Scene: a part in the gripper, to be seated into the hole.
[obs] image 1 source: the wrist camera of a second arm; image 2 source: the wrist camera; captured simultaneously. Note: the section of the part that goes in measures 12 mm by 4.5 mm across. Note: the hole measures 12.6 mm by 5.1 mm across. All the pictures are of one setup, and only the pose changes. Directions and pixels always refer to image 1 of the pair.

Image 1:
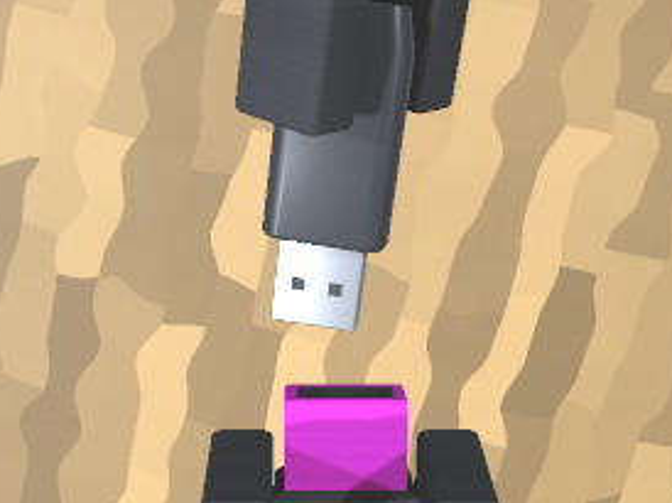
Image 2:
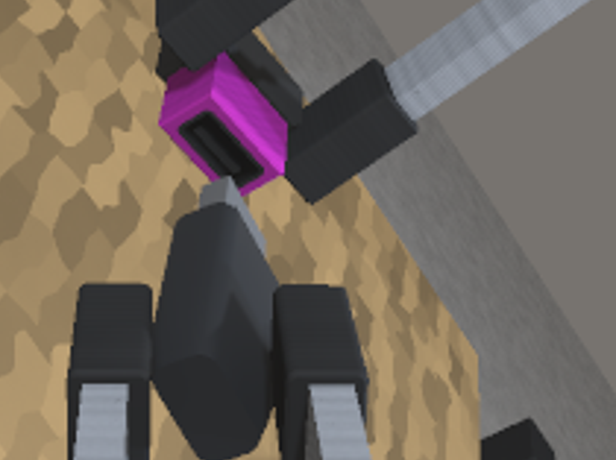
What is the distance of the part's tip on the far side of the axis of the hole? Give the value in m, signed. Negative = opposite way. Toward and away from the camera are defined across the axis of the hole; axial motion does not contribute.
0.000
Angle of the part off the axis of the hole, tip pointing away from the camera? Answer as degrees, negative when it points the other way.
5
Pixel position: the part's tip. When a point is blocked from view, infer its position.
x=314, y=321
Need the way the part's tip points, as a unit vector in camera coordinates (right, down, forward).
[-0.13, 0.96, 0.26]

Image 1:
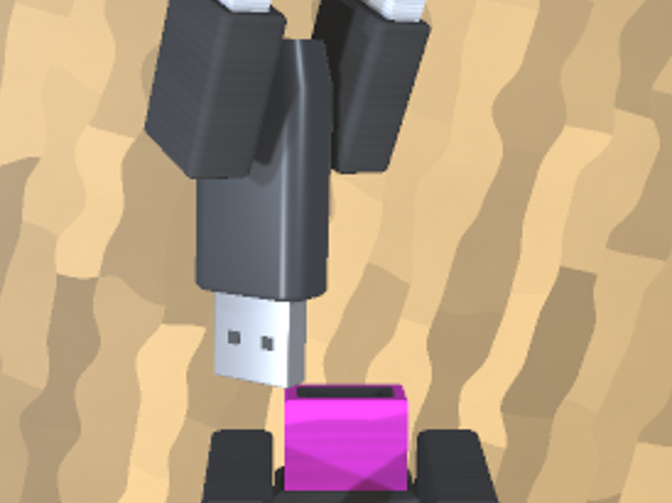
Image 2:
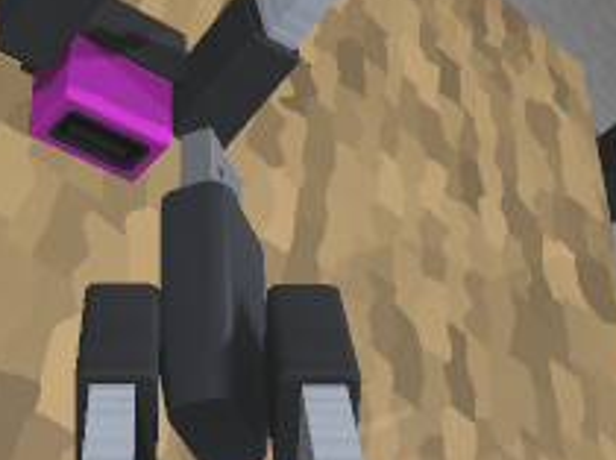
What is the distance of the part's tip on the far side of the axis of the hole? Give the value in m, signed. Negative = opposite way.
-0.010
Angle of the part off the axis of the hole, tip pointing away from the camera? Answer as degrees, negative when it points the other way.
1
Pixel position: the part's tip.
x=259, y=378
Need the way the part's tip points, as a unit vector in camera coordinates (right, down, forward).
[-0.03, 0.98, 0.20]

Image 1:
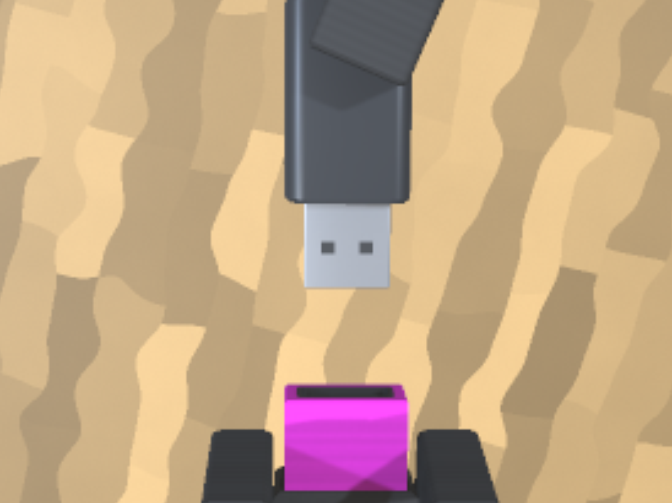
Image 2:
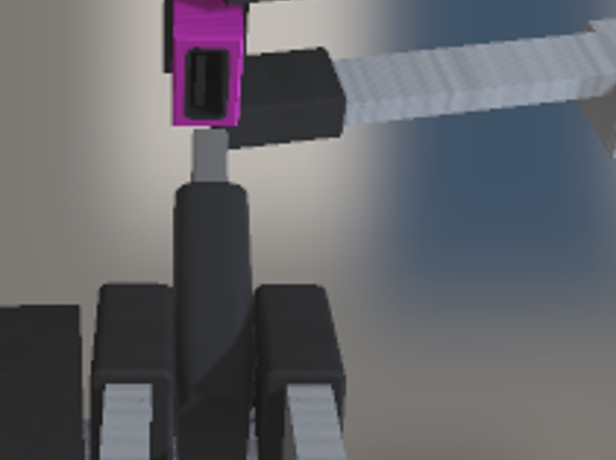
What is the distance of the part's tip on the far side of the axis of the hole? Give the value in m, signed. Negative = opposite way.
0.000
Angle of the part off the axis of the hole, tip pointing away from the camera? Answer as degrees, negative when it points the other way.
0
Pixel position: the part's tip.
x=346, y=285
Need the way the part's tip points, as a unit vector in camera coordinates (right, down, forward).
[-0.01, 0.98, 0.18]
